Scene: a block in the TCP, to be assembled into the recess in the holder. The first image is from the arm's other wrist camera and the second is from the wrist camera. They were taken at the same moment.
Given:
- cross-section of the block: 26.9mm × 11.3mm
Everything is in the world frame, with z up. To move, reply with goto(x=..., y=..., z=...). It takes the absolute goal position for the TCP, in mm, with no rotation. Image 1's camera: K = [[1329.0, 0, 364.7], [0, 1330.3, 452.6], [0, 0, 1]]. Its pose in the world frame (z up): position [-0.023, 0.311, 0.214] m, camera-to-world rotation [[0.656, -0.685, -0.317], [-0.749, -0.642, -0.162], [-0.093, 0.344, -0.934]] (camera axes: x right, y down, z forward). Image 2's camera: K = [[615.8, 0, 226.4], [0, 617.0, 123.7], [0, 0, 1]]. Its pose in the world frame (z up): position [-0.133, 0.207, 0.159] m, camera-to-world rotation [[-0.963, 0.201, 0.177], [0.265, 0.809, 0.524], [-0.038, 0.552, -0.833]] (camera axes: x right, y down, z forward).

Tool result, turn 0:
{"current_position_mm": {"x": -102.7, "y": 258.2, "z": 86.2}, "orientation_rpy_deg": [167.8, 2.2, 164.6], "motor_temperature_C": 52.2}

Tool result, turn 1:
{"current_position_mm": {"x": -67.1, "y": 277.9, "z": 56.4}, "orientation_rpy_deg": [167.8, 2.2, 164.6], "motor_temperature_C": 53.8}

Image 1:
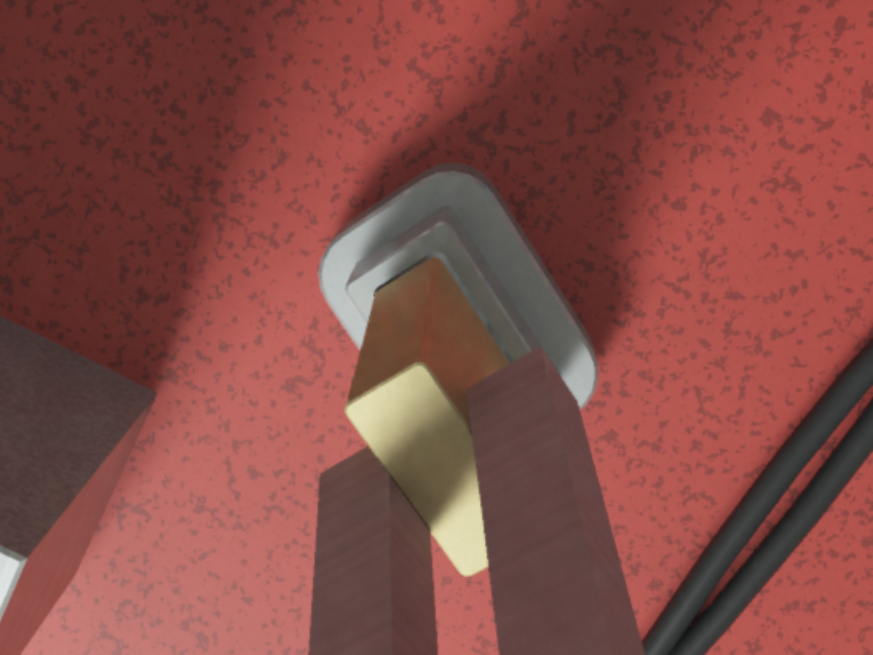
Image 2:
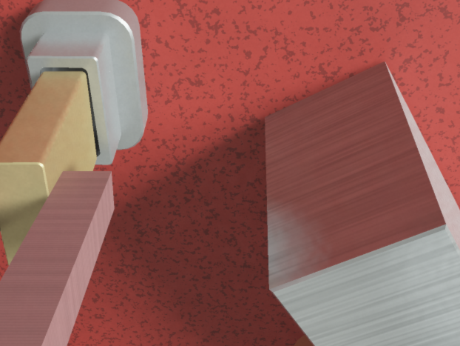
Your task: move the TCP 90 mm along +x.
goto(x=22.9, y=277.9, z=56.4)
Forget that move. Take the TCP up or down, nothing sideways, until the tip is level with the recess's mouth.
goto(x=-67.1, y=277.9, z=55.1)
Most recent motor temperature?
53.8 C
